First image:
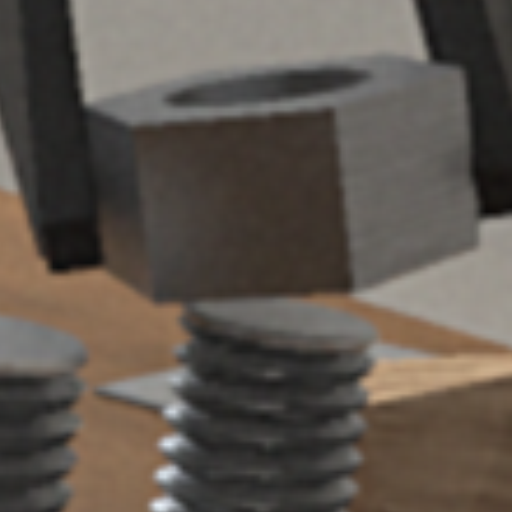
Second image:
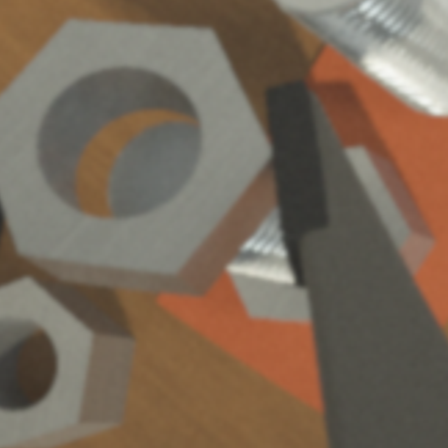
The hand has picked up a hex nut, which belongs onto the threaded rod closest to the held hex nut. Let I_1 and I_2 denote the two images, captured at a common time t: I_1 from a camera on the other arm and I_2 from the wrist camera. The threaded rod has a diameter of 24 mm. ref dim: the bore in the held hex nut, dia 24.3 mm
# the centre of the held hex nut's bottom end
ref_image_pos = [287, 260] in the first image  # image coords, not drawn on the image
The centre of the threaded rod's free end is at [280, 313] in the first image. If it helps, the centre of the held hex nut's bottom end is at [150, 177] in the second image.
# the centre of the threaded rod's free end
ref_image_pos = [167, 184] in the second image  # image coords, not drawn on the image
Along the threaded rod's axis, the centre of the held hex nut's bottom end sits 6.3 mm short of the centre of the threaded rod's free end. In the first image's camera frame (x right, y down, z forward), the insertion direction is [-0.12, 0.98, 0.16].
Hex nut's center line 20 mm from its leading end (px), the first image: [267, 90]
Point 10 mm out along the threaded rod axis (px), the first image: [292, 229]
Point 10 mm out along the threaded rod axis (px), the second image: [138, 173]
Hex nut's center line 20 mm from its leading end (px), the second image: [118, 142]
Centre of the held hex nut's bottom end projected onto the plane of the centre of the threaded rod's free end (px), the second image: [168, 184]
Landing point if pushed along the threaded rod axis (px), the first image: [279, 313]
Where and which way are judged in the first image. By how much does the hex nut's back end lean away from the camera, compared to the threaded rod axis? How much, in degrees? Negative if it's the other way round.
-4
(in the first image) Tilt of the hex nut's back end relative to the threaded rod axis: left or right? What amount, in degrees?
Left, 14°
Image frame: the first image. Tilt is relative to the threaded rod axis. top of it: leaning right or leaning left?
left
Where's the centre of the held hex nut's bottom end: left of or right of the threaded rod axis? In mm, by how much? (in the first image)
Left, 0.1 mm
